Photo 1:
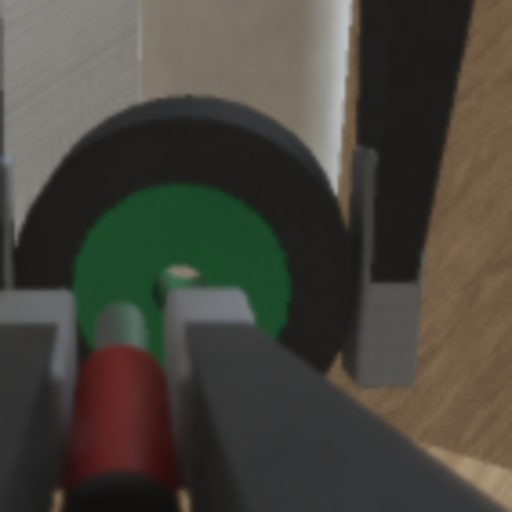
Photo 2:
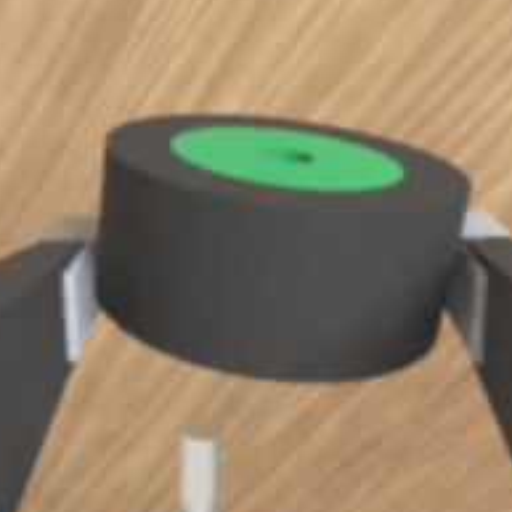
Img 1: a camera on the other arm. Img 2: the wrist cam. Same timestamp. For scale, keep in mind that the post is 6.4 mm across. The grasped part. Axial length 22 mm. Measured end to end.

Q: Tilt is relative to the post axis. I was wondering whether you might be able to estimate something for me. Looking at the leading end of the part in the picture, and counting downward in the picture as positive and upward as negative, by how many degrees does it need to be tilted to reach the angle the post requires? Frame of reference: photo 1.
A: -3°
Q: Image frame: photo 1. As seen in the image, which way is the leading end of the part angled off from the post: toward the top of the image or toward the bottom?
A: bottom
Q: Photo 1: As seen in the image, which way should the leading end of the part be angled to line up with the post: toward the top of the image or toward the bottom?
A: top
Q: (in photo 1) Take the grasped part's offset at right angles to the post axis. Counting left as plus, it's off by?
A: -8 mm
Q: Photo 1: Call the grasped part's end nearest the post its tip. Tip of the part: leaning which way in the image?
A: Left
